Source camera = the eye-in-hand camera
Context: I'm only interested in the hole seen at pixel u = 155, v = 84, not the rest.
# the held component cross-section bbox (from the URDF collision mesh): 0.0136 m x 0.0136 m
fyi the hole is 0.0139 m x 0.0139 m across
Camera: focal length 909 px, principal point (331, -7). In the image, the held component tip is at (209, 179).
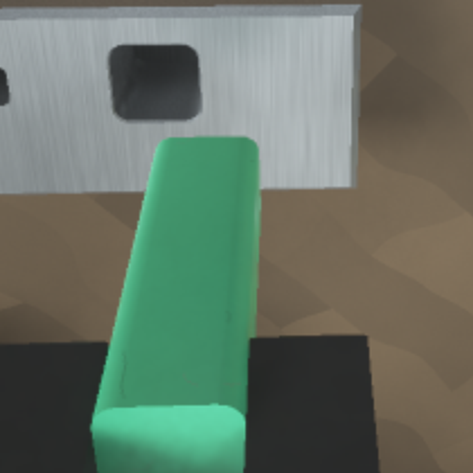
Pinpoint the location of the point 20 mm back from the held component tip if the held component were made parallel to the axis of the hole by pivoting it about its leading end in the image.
(194, 286)
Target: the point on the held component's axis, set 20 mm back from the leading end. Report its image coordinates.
(195, 285)
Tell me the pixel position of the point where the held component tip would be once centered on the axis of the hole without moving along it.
(128, 184)
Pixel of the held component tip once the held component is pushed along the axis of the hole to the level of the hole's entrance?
(222, 80)
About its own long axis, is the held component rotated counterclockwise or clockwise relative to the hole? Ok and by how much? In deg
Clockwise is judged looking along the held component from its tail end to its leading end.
0 degrees
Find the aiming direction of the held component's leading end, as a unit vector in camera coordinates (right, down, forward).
[-0.04, -0.41, 0.91]
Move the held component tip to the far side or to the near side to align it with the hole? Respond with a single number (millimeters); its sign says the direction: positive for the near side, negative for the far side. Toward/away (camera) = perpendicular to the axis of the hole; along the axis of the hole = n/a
-3
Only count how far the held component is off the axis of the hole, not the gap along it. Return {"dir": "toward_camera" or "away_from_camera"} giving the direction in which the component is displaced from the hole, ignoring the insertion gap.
{"dir": "toward_camera"}
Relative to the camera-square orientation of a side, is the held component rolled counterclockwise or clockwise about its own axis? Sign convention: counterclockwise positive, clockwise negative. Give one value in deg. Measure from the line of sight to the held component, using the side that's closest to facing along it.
9
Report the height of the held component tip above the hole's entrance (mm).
26
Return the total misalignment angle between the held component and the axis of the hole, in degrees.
0
